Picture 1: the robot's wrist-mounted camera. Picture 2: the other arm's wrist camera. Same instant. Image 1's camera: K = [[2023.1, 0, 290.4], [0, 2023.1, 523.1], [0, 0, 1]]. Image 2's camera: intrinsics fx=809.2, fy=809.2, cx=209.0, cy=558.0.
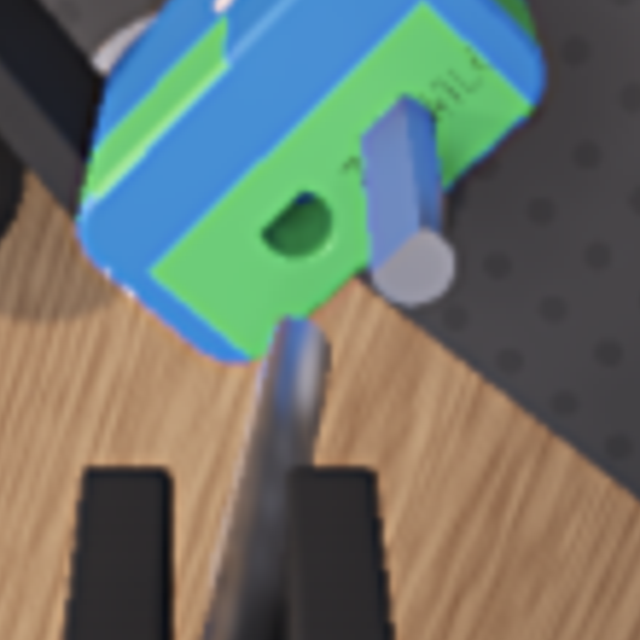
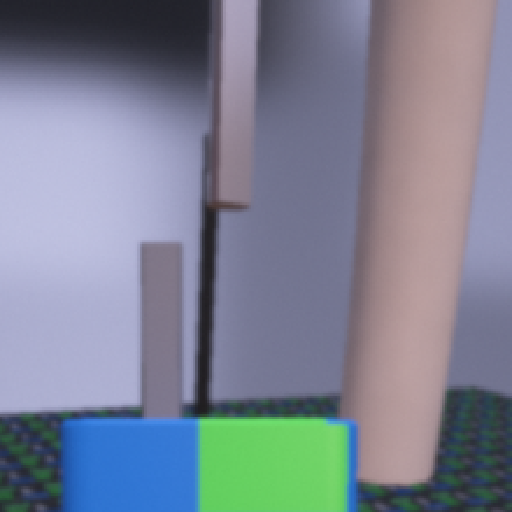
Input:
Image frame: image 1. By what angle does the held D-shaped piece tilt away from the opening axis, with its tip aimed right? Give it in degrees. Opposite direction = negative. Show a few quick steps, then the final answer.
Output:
Tip at [290, 354]
30 mm back along its center line: [254, 521]
If it were straight, that would be at [290, 539]
The difference has a component of 36.5 px left
At about 13.05 px/mm, that's 36.5 / 13.05 = 2.8 mm
Its rear end leans asin(2.8 / 30) = 5° that way, so its tip points right
Answer: 5
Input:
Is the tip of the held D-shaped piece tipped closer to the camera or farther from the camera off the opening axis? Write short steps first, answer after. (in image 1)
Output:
If it were straight, the held D-shaped piece would be seen about 28° from end-on
It's seen about 26° from end-on
Its rear end leans 28 - 26 = 2° closer to the camera, so its tip points farther from the camera
Answer: Farther
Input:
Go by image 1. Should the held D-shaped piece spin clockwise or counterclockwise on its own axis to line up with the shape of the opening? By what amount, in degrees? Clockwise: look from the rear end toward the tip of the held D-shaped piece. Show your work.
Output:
Across its tip, its midline runs from [259, 343] to [322, 364]
Matched to the opening, that would run from [266, 332] to [314, 375]
So it's rolled about 26° counterclockwise
Answer: Clockwise, 26 deg
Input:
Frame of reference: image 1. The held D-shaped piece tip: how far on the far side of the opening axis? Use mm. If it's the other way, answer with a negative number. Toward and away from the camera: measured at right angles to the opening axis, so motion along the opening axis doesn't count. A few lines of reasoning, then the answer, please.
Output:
Image 1: tip at [290, 354], opening at [297, 226]
Image 2: tip at [228, 205], opening at [243, 426]
Let g be the gap along the axis, d the offset away from image 1's camera, and s the offset to the right in image 1
s ≈ -0.7 mm
In image 1 it looks 11.3 mm out along the axis: 0.42 g + 0.91 d = 11.3
In image 2 it looks 37.5 mm out along the axis: 1.0 g - 0.05 d - 0.05 s = 37.5
Solving: g = 37.2 mm, d = -4.8 mm
Answer: -4.8
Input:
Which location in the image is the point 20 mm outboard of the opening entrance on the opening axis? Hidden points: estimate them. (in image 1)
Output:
[298, 312]
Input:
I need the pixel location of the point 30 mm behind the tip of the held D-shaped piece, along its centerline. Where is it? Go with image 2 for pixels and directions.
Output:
[234, 11]
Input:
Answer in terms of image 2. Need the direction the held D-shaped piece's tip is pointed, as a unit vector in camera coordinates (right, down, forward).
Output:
[-0.03, 0.98, 0.20]
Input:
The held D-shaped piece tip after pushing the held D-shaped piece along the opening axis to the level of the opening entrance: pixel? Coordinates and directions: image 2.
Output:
[228, 425]
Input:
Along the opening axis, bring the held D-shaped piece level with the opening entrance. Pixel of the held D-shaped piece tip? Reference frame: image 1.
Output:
[290, 185]
